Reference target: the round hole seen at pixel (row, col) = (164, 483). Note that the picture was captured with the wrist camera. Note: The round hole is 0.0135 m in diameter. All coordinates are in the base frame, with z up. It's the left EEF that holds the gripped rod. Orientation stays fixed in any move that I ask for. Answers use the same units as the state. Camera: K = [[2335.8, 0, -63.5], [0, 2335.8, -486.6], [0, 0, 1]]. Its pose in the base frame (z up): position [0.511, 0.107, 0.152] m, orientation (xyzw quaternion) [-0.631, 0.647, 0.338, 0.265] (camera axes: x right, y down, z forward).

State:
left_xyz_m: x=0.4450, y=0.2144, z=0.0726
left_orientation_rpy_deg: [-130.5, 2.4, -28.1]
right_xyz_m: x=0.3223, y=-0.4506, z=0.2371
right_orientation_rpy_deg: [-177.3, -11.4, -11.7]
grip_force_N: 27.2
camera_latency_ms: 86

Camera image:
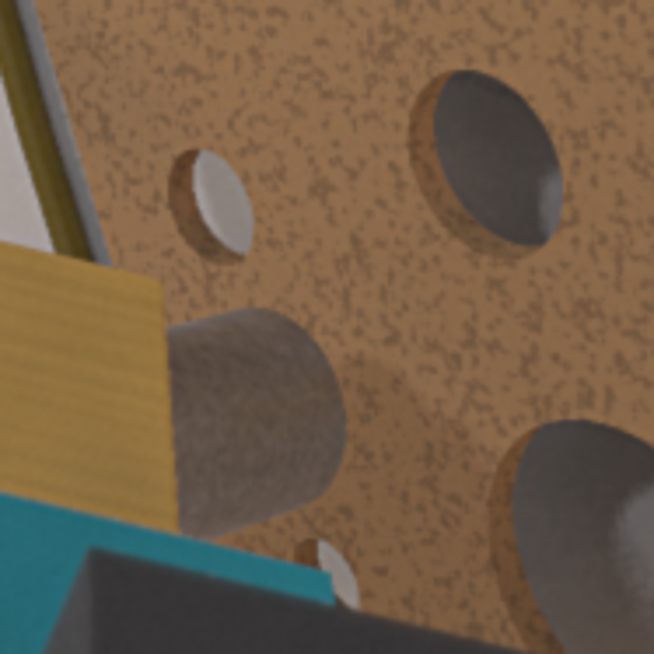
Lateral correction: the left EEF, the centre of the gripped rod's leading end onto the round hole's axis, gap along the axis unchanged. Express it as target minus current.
x=0.0144, y=-0.0066, z=0.0000
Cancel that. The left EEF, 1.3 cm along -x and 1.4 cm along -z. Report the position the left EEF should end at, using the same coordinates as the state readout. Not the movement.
x=0.4320, y=0.2144, z=0.0586
